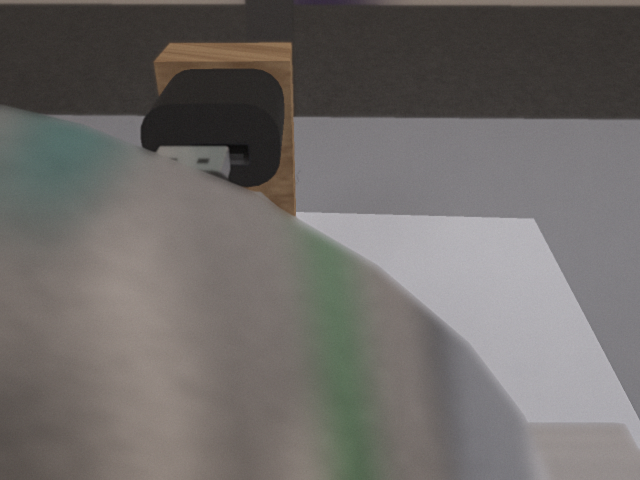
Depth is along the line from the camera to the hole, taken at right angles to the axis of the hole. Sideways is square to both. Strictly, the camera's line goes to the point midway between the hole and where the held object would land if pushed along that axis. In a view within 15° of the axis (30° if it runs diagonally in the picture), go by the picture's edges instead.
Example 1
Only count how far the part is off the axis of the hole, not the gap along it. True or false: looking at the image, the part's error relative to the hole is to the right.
False
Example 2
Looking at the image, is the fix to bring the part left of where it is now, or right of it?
The fix is to bring it right.
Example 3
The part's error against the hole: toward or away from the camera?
Toward
